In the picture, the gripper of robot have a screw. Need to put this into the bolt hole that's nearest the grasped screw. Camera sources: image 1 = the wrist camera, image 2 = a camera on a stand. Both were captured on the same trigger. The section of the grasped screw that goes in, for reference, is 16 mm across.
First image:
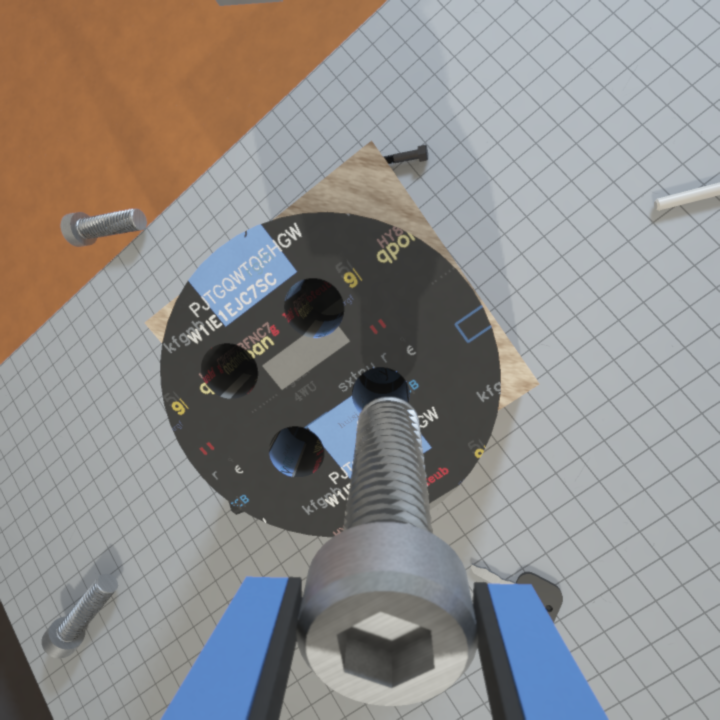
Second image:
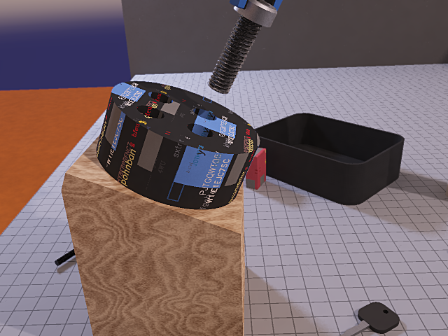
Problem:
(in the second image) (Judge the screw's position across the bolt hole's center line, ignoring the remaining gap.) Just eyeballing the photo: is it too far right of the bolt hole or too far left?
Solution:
It's too far right.
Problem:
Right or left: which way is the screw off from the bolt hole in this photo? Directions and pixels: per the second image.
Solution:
It's off to the right.
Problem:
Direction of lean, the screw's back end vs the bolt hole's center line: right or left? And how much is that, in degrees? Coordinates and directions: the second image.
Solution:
Right, 5°
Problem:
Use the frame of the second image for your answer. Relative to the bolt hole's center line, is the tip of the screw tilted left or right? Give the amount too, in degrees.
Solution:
Left, 5°
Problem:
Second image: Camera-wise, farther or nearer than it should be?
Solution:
Farther
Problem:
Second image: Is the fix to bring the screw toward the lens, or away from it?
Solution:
Toward the lens, 1.7 mm.
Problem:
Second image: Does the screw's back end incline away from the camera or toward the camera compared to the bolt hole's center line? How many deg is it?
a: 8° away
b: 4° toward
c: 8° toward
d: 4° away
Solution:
b
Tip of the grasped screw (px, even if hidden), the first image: x=388, y=423
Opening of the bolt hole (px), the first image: x=380, y=394
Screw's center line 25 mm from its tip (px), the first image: x=388, y=485
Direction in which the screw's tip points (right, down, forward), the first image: [0.04, -0.35, 0.94]
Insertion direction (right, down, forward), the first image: [0.04, -0.25, 0.97]
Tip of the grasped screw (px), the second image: x=217, y=88
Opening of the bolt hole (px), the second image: x=205, y=114
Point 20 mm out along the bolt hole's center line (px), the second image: x=215, y=87
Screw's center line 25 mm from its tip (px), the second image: x=234, y=54
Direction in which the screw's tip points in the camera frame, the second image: [-0.43, 0.78, 0.46]
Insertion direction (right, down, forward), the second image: [-0.35, 0.84, 0.41]
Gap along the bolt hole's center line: 19.4 mm
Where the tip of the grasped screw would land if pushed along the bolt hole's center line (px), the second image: x=207, y=114
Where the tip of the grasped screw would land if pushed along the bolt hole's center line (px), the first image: x=388, y=396
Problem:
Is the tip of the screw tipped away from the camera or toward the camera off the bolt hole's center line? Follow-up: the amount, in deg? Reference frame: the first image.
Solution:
Toward, 6°
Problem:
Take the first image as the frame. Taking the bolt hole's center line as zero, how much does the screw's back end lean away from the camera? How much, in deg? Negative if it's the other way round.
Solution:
+6
